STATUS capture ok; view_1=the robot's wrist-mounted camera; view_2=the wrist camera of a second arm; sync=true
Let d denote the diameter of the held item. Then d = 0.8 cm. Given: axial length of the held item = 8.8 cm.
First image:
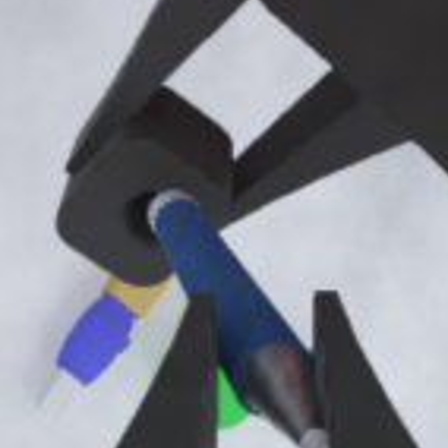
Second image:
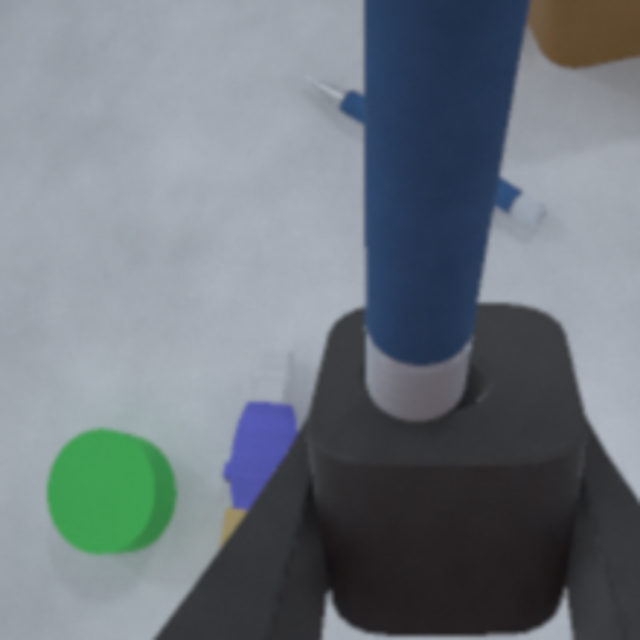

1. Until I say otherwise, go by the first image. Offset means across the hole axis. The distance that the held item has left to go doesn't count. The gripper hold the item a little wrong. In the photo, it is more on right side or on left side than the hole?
Right side
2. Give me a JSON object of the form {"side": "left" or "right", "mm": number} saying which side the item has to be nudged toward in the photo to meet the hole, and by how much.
{"side": "left", "mm": 2.9}
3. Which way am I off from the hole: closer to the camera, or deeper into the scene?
Closer to the camera.
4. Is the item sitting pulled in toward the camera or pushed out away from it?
Pulled in toward the camera, 3.4 mm.
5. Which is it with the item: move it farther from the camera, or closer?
Move it farther from the camera, 3.4 mm.
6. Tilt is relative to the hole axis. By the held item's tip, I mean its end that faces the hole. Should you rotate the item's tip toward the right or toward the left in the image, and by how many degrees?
Toward the right, 9°
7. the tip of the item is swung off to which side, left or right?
left
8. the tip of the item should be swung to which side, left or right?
right
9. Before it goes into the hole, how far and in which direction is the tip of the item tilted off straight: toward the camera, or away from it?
23° away from the camera
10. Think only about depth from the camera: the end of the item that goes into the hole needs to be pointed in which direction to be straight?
Toward the camera
